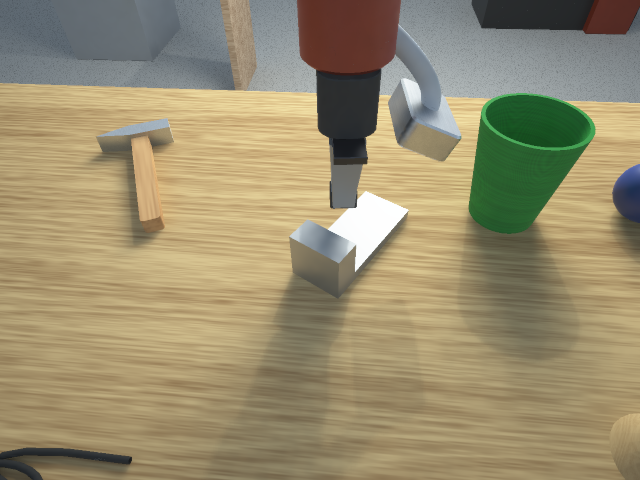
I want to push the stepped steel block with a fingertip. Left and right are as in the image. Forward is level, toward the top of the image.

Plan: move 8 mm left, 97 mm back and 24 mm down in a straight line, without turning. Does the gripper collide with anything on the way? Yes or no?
Yes
